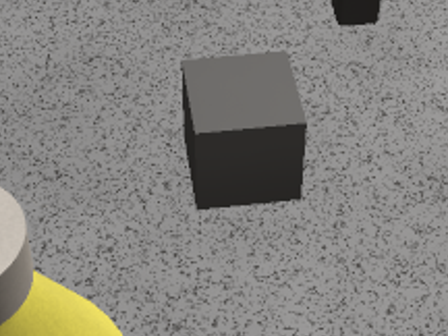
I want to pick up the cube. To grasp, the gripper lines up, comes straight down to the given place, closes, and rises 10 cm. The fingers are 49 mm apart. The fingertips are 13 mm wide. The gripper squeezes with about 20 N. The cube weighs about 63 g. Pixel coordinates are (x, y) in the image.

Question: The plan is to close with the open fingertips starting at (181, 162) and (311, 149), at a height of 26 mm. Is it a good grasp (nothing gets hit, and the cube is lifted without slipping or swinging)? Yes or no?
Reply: Yes
